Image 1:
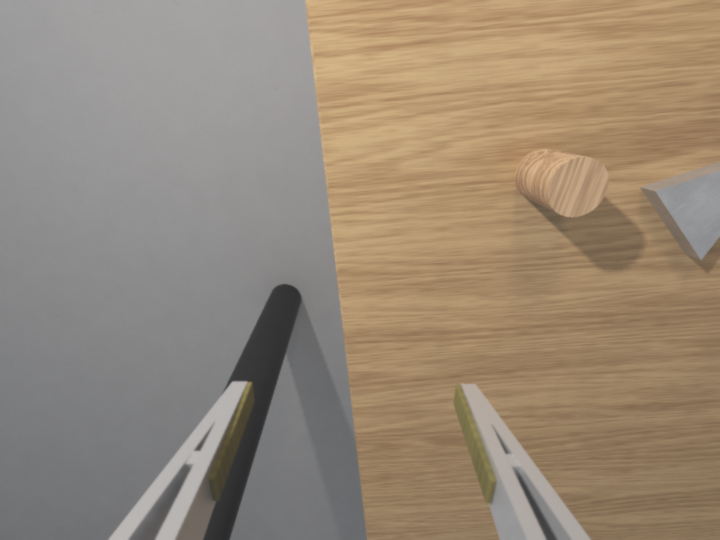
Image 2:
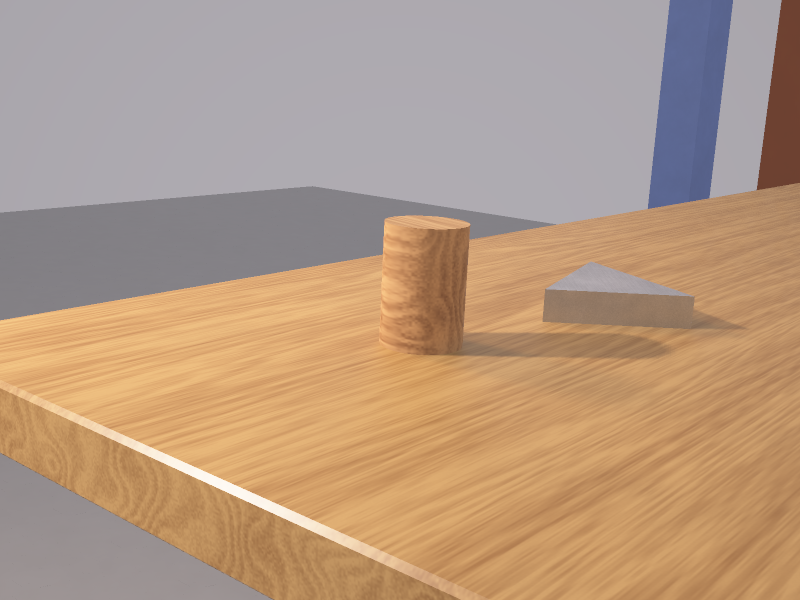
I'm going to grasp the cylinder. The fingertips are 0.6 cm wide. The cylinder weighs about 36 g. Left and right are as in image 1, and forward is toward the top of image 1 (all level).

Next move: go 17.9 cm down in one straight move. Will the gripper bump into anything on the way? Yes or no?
No
